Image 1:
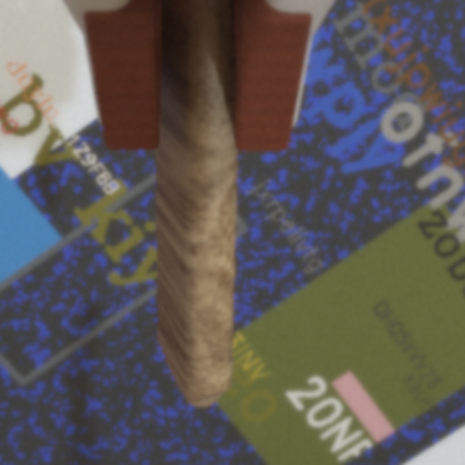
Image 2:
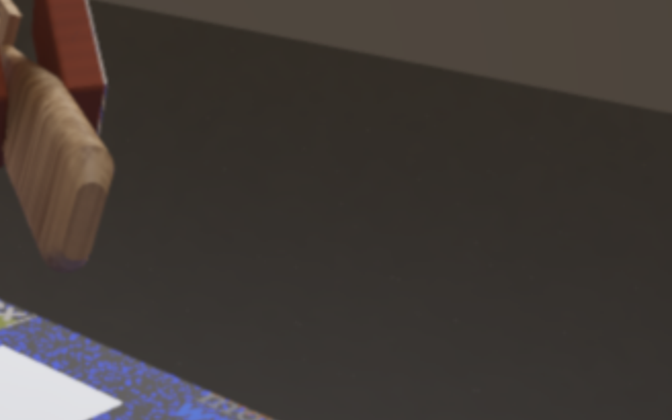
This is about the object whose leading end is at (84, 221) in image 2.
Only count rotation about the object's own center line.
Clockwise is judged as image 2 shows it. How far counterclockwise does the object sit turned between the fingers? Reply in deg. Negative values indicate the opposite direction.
-19
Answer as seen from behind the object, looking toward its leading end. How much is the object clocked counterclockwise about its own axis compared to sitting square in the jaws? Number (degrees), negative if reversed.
19
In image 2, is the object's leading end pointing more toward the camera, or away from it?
Toward
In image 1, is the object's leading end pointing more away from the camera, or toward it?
Away
